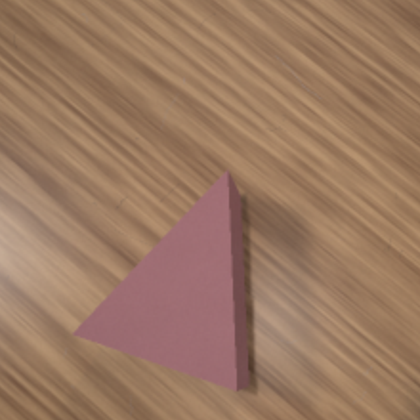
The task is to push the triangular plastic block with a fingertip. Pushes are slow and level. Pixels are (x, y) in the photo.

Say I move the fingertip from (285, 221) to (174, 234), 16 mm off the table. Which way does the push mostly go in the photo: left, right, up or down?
left

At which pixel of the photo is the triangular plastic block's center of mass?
(190, 300)

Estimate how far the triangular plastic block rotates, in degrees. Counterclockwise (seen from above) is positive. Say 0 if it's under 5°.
48
